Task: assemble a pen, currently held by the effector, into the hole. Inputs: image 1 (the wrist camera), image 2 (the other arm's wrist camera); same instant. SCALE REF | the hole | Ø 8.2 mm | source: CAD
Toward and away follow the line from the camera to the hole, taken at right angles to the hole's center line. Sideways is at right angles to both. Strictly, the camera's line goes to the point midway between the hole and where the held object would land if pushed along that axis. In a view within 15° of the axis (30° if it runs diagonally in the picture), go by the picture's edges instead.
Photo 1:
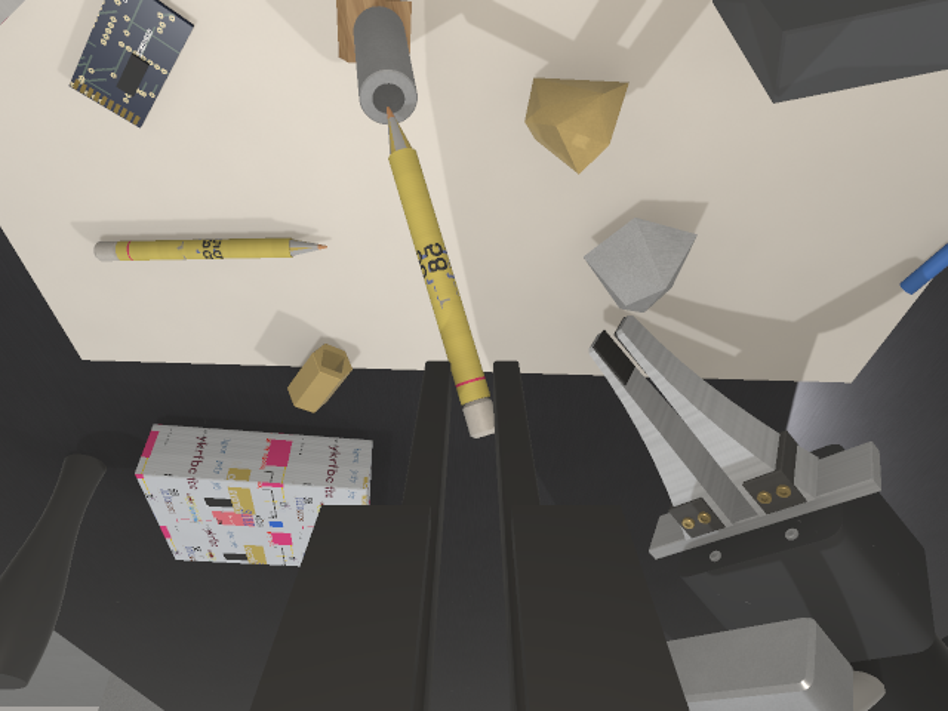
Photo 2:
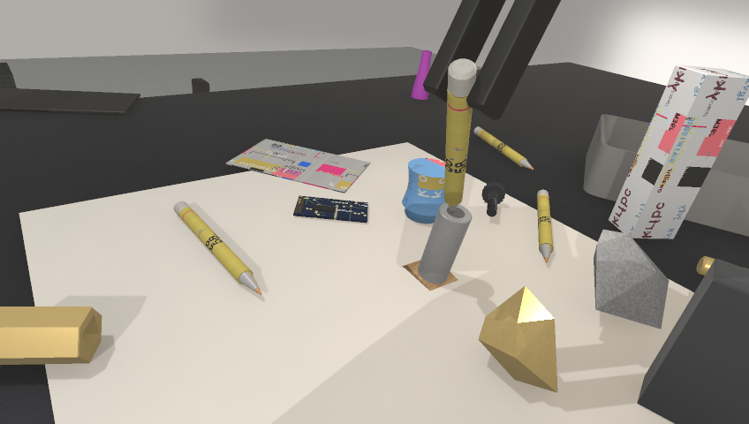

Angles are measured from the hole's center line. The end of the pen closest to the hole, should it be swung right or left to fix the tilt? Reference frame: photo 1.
It should be swung right.

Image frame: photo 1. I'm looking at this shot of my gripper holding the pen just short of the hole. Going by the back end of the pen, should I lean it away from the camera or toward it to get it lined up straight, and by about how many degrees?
Toward the camera, 32°

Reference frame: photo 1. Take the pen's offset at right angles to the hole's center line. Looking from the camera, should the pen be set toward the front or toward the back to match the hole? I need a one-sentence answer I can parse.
It should be set toward the front.

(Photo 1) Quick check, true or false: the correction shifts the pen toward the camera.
True

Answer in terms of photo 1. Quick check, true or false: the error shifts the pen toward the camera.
False
